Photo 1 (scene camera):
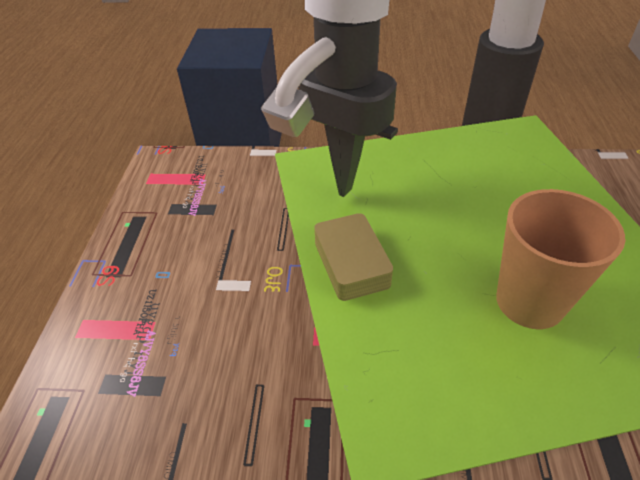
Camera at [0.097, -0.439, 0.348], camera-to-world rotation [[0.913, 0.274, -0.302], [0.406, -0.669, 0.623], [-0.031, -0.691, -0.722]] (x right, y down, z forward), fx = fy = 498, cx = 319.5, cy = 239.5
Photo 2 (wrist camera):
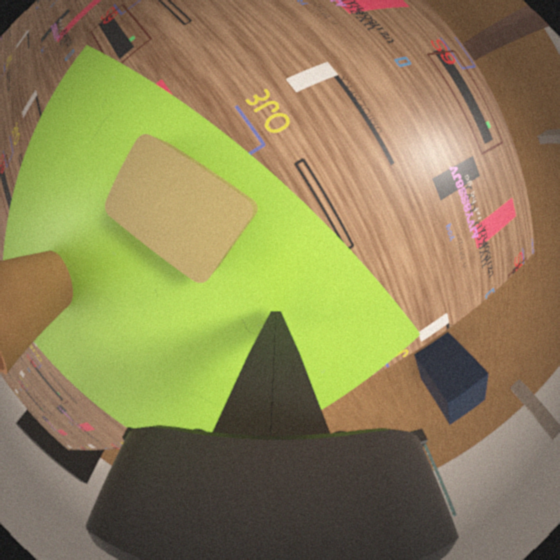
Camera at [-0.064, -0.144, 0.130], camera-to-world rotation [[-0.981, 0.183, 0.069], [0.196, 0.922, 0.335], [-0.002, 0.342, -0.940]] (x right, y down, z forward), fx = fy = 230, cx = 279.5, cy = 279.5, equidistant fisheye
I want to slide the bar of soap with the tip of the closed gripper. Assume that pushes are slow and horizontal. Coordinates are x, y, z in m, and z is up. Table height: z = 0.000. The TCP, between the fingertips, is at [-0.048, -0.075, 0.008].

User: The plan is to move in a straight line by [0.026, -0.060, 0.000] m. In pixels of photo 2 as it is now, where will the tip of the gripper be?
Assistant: [207, 234]

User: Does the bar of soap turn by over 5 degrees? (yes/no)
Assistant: no

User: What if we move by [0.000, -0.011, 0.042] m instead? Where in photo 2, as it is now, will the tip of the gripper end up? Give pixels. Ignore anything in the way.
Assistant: [269, 348]
